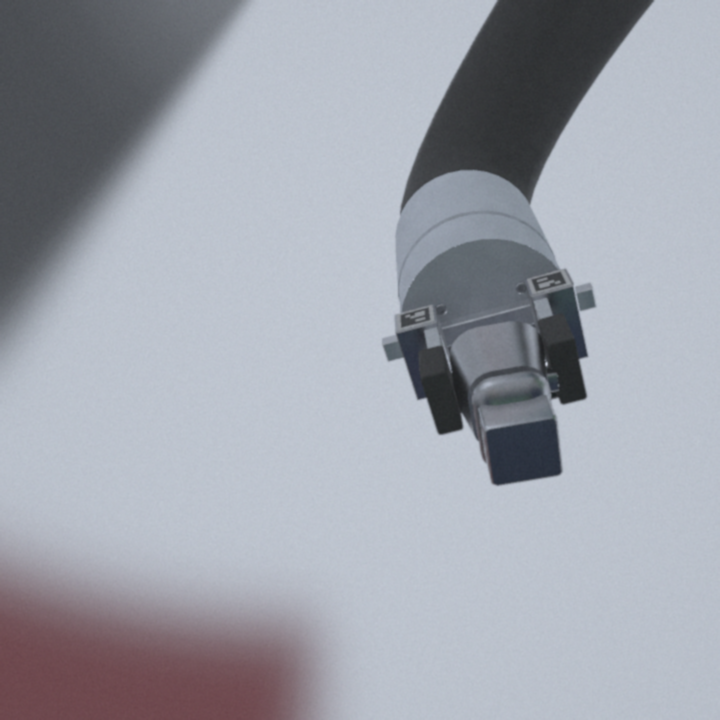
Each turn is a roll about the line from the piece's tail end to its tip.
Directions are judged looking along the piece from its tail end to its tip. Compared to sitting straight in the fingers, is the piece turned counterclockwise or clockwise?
Counterclockwise

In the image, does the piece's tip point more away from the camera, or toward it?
Toward

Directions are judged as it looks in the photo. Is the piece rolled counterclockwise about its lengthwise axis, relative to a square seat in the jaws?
No

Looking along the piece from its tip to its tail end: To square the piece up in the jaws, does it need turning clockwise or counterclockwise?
Counterclockwise
